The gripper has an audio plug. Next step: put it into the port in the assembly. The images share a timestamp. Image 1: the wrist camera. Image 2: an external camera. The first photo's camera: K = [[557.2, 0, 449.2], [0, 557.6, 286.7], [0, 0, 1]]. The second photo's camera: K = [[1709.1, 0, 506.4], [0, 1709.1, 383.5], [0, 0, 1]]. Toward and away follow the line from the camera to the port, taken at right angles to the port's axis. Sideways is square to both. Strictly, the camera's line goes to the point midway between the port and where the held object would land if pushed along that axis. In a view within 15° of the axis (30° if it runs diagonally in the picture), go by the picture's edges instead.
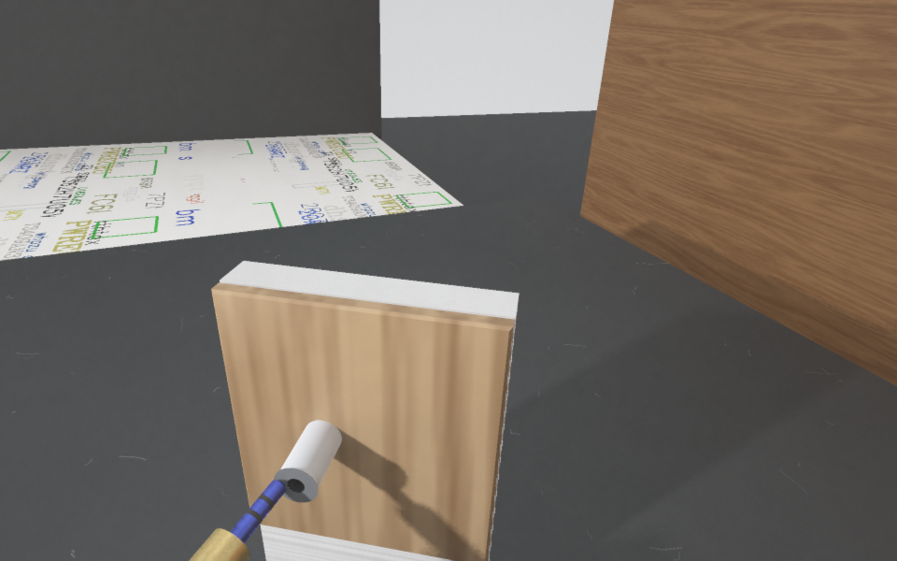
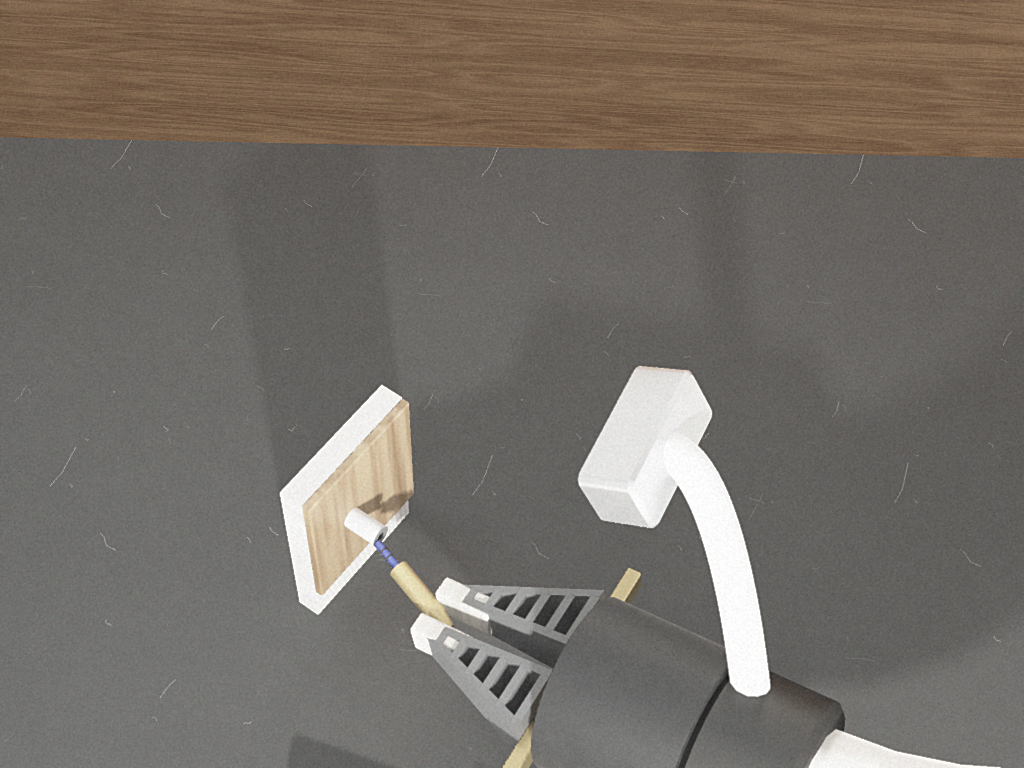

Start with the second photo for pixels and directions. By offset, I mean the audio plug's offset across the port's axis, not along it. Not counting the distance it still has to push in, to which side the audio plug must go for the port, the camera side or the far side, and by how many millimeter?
To the far side, 1.3 mm.
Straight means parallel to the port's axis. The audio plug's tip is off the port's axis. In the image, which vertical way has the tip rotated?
Up
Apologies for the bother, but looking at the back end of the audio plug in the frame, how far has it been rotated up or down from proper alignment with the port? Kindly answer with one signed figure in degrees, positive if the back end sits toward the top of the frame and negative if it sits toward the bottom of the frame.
-16°
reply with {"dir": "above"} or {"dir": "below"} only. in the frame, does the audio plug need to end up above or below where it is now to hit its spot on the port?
{"dir": "above"}
